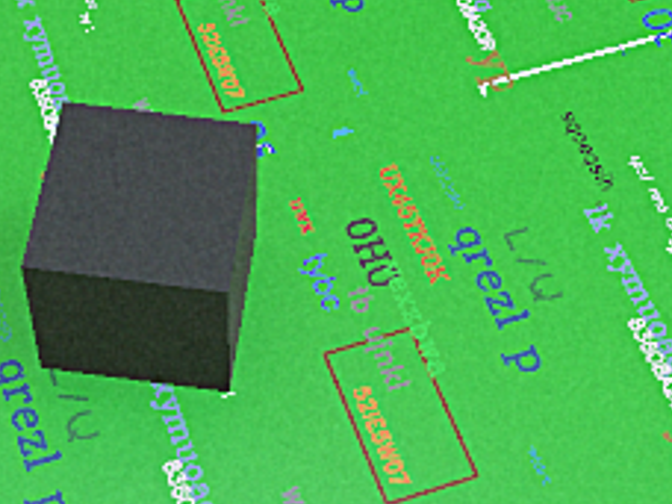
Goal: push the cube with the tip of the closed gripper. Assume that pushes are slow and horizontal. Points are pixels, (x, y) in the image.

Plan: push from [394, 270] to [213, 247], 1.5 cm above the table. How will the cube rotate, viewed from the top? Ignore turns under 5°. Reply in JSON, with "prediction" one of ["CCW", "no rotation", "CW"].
{"prediction": "CCW"}
